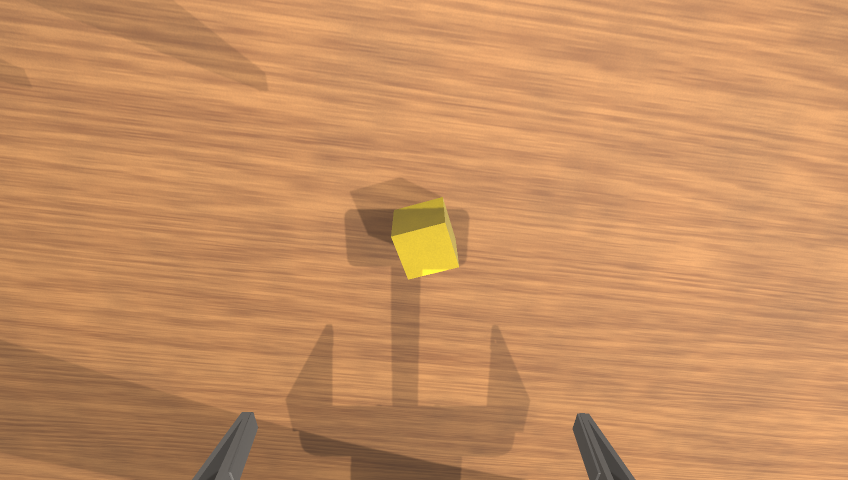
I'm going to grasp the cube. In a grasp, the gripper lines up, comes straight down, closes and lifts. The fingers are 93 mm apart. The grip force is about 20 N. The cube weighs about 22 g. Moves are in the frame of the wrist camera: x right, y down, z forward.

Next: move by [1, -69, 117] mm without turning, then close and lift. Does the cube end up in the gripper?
Yes.
